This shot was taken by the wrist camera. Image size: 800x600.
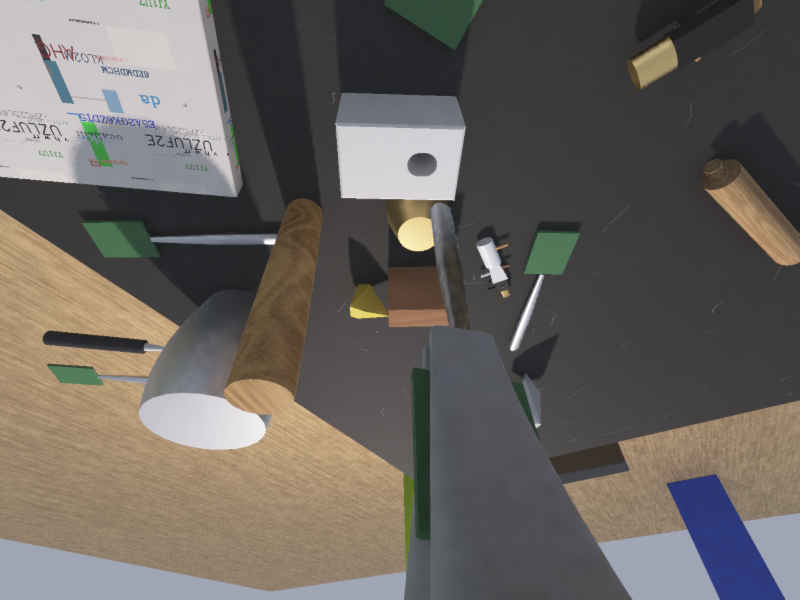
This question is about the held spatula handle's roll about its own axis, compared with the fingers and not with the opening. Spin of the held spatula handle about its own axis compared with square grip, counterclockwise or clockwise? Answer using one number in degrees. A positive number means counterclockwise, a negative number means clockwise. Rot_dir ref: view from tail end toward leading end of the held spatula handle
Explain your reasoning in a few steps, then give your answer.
Across its leading end, its midline runs from [433, 206] to [445, 208]
Square in the fingers, that would run from [433, 206] to [445, 208]
So it's rolled about 0°
Answer: 0
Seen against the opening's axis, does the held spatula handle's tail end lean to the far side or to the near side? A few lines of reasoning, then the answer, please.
Leading end at [439, 207]
50 mm back along its center line: [450, 273]
If it were straight, that would be at [452, 285]
The difference has a component of 11.3 px to the near side
At about 2.03 px/mm, that's 11.3 / 2.03 = 5.6 mm
Its tail end leans asin(5.6 / 50) = 6° that way, so its leading end points to the far side
Answer: near side
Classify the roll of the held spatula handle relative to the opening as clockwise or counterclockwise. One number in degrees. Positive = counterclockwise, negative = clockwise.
-10
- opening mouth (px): [422, 165]
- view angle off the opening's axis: 28 deg
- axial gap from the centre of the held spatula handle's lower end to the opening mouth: 38.8 mm
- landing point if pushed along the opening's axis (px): [433, 164]
